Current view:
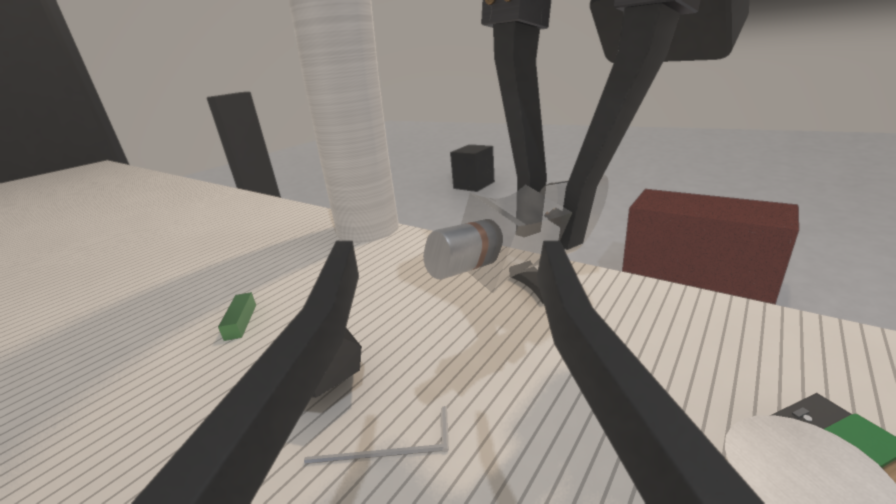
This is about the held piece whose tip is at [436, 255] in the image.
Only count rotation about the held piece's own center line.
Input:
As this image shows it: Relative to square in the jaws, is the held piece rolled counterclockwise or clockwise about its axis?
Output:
clockwise
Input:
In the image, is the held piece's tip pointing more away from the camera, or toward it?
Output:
toward
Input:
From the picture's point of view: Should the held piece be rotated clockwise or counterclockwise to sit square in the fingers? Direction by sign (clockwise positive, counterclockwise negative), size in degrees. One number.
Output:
-16.6
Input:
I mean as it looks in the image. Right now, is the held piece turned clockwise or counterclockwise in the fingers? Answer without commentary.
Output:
clockwise
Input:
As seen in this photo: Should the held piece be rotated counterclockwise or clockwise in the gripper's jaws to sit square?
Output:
counterclockwise
